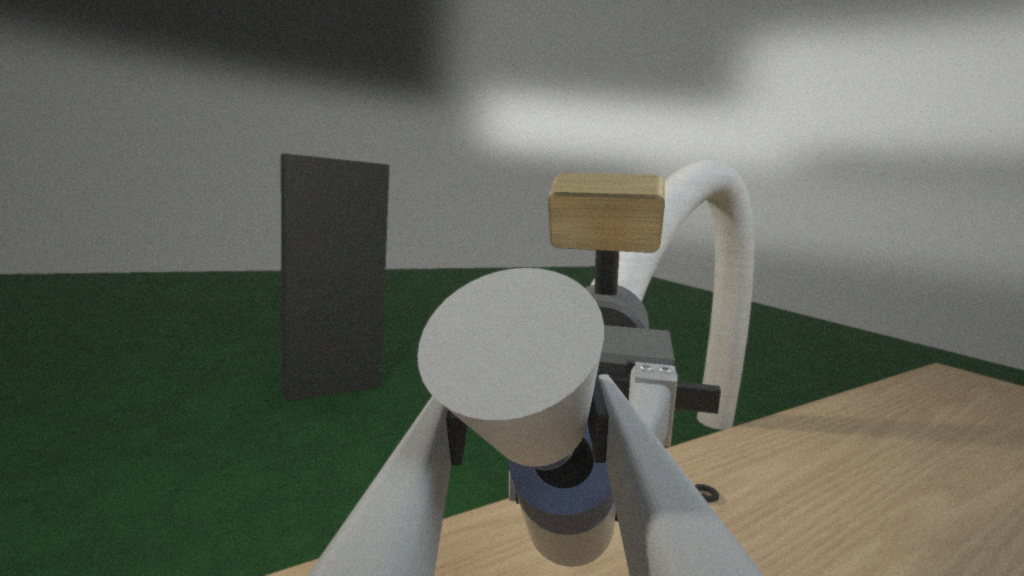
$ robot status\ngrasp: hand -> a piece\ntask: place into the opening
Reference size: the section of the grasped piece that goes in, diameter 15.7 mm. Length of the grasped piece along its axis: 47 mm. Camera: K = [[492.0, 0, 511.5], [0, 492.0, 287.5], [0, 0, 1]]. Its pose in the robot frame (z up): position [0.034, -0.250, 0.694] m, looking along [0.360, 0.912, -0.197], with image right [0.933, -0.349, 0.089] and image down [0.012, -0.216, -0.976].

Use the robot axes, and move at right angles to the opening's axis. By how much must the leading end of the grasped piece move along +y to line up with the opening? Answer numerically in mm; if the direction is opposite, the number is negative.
-2.8

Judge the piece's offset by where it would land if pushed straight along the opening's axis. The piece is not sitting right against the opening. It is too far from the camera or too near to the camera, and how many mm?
Too far from the camera, by 1.7 mm.

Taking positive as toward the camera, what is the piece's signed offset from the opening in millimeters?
-1.7 mm

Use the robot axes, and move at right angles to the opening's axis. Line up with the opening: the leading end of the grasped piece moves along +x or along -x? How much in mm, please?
+x, 3.3 mm

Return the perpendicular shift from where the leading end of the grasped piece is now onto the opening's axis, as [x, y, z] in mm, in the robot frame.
[3.3, -2.8, -0.1]

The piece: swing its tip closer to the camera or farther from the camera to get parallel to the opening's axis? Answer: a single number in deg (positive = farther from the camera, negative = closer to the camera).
1

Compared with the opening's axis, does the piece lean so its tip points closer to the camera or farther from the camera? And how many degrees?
Closer, 1°

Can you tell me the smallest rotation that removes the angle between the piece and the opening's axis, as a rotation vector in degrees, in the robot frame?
[2, 4, 3]

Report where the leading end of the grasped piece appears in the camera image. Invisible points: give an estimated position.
(546, 442)

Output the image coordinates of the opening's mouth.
(563, 457)

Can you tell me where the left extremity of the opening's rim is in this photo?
(533, 461)

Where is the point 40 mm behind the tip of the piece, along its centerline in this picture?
(515, 354)

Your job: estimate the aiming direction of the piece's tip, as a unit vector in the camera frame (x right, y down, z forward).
[0.21, 0.68, 0.70]

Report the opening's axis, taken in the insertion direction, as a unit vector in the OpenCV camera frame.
[0.12, 0.68, 0.72]

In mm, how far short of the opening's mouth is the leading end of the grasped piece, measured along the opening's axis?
6.6 mm

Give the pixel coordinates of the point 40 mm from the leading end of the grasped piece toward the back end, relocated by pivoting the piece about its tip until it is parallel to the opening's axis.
(532, 354)

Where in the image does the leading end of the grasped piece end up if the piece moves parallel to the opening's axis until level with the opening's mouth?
(548, 453)
